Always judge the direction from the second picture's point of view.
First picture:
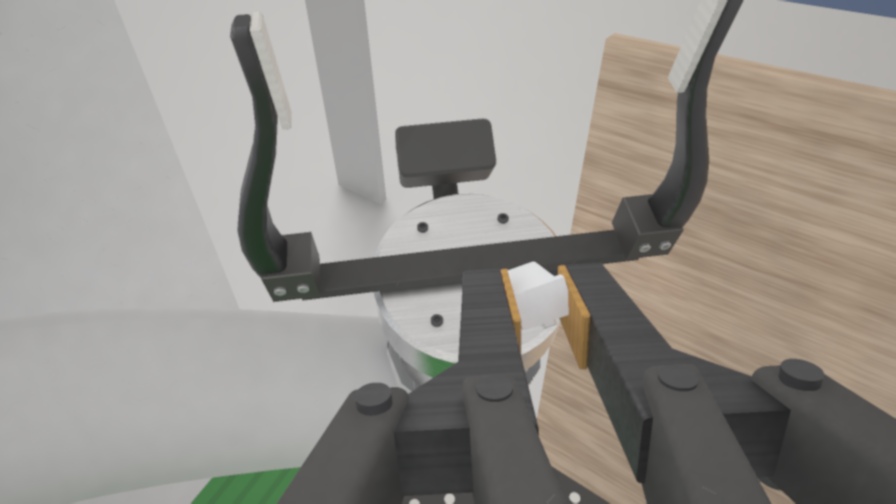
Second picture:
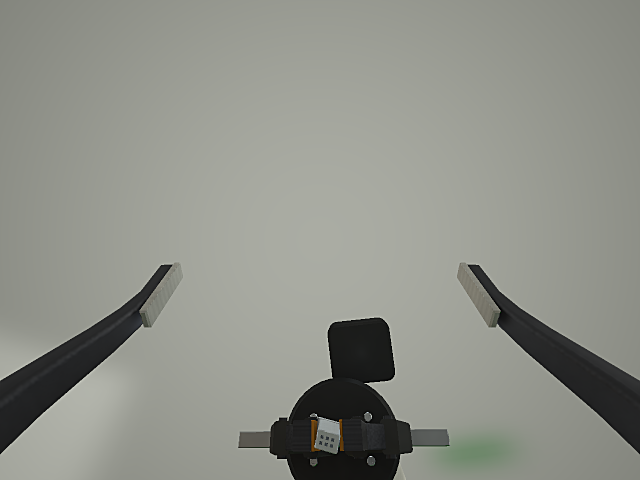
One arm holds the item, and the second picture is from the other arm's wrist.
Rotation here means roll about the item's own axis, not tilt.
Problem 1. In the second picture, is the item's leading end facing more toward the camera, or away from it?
toward
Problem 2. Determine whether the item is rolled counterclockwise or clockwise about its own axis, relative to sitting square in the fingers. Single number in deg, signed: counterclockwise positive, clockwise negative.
-16
